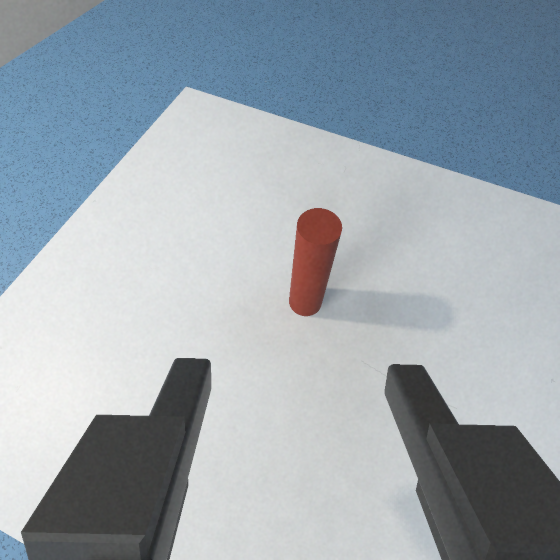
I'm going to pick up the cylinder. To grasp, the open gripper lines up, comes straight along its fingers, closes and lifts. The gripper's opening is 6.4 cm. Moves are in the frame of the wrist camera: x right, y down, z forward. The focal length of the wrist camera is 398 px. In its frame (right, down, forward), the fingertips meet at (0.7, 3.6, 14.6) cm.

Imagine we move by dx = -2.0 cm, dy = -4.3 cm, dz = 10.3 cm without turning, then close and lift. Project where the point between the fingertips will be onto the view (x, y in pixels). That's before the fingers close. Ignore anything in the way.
(259, 267)

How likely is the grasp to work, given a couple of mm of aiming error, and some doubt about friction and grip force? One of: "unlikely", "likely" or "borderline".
unlikely

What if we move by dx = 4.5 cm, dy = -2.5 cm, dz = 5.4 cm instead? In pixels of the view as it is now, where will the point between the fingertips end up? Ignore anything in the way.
(383, 300)

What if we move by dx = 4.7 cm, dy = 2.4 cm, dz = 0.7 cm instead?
(419, 434)

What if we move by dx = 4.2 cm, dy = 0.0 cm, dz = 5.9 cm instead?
(374, 349)

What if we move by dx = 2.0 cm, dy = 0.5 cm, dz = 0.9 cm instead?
(350, 384)

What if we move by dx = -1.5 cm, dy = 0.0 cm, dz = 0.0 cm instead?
(257, 376)

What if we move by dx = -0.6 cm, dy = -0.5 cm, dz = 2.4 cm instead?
(283, 350)

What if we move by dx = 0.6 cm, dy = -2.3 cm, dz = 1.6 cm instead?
(312, 310)

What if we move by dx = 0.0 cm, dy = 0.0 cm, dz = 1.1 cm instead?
(297, 370)
